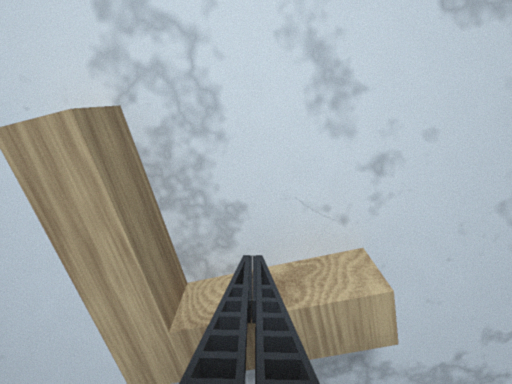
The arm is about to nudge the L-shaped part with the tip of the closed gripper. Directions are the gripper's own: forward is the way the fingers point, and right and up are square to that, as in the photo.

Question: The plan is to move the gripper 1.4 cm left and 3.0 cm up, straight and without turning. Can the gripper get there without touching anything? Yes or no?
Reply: Yes
